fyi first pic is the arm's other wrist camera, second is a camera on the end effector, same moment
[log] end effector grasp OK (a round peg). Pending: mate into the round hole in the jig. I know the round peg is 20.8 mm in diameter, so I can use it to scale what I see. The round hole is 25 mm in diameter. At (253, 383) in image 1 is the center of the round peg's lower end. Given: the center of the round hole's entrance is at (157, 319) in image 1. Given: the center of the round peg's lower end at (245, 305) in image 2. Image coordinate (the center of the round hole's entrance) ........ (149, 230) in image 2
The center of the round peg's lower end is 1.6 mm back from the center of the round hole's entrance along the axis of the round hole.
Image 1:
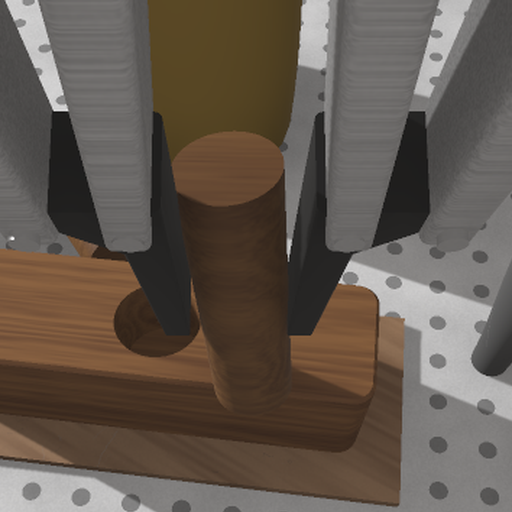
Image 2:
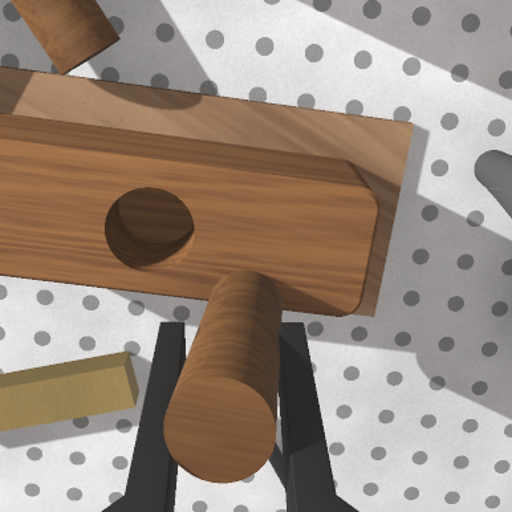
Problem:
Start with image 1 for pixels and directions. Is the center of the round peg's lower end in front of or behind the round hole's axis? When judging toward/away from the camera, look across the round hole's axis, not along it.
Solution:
In front
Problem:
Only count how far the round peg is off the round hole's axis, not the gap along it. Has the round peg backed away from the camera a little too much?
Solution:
No
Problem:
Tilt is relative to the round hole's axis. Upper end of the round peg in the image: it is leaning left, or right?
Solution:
left
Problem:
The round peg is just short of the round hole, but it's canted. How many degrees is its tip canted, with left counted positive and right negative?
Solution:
-5°
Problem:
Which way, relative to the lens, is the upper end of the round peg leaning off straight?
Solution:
Away from the lens
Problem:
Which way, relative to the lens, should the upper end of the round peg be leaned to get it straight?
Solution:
Toward the lens
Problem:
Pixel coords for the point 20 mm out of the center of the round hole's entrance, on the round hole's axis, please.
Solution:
(148, 274)
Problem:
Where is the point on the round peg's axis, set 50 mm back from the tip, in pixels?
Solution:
(235, 241)
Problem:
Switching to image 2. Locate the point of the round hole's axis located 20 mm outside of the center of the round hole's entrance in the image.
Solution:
(139, 257)
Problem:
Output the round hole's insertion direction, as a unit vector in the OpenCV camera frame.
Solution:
[-0.02, -0.25, 0.97]
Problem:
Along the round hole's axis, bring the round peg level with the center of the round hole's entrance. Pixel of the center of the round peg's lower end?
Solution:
(245, 302)
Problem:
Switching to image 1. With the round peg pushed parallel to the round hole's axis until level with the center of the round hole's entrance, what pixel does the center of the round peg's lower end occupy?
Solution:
(252, 386)
